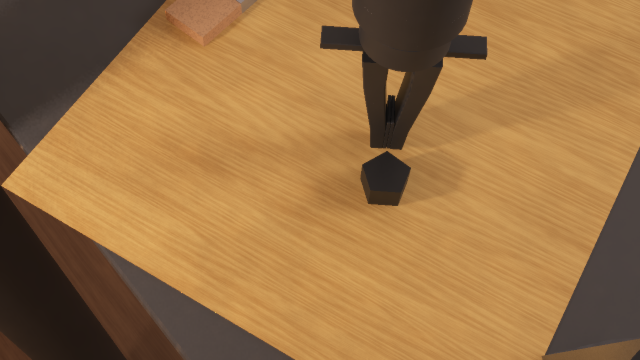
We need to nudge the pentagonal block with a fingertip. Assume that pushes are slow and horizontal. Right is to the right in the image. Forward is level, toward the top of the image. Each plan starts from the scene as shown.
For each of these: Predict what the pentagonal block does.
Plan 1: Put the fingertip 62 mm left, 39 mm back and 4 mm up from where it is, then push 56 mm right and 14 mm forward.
It slides, and turns clockwise by about 30° (seen from above).
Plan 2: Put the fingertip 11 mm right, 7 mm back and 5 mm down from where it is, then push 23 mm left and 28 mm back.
It slides, and turns counterclockwise by about 35° (seen from above).
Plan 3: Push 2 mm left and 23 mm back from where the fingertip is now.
It slides along with almost no turn.
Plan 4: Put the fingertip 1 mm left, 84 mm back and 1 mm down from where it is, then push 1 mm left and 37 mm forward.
It slides along with almost no turn.
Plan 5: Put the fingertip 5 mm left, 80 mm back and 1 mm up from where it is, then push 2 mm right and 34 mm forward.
It slides along with almost no turn.
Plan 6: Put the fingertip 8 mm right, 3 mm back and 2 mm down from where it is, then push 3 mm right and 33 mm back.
It slides, and turns clockwise by about 25° (seen from above).
